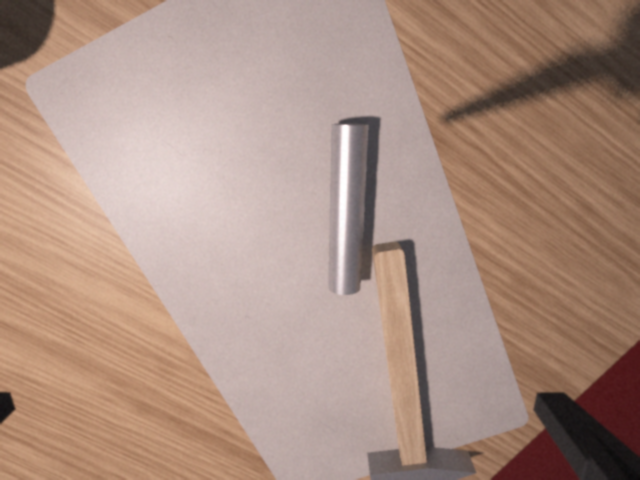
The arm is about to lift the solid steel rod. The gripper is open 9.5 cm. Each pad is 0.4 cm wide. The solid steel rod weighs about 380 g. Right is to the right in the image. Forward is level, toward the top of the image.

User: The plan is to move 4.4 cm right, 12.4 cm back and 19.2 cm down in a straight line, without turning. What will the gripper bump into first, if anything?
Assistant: Nothing
